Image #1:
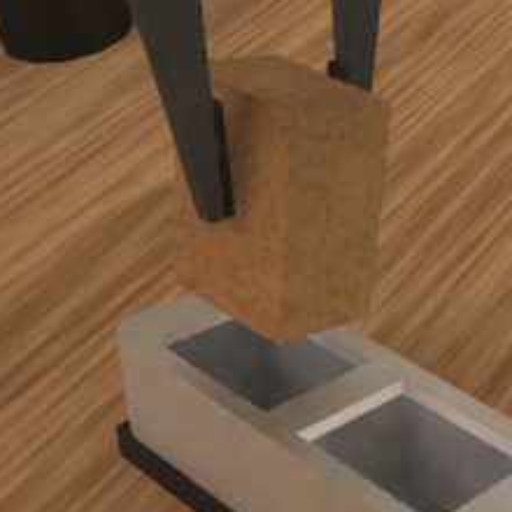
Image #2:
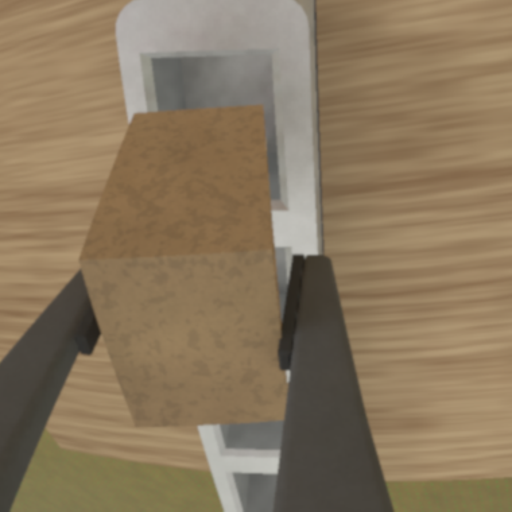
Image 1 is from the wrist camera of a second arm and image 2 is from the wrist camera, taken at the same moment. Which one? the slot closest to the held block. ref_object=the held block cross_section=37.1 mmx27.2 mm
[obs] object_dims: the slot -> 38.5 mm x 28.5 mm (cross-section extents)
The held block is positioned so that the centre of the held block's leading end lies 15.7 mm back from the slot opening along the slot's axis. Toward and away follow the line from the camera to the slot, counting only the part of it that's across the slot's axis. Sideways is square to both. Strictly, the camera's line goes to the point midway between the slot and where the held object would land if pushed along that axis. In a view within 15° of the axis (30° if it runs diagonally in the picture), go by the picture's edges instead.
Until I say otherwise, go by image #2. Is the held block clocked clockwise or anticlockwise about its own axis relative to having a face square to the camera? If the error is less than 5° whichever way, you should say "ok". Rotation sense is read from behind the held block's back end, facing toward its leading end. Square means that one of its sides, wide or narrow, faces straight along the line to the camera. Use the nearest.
anticlockwise
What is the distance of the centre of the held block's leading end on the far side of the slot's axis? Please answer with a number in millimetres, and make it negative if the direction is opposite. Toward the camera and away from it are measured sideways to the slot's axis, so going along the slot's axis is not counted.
4
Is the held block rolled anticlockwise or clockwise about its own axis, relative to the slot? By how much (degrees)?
0°
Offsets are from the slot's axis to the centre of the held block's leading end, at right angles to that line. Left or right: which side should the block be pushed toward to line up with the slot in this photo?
left
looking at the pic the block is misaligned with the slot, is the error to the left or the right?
to the right
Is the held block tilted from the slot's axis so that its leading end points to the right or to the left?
left
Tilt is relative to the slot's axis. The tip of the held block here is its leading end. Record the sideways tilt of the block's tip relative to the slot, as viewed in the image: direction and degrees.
Left, 7°
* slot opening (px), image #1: [261, 350]
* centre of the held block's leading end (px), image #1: [271, 299]
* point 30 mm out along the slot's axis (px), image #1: [254, 237]
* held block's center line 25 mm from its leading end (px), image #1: [277, 196]
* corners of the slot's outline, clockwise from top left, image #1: [163, 339], [258, 301], [359, 360], [265, 405]
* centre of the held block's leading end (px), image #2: [207, 186]
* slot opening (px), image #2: [216, 135]
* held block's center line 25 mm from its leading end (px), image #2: [201, 254]
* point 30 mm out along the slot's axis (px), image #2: [190, 203]
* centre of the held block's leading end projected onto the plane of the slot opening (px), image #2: [219, 153]
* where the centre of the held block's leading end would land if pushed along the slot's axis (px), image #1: [275, 357]
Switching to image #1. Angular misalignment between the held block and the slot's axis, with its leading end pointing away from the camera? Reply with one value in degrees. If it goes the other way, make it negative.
-4
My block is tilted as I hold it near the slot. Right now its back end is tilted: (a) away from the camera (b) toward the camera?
a
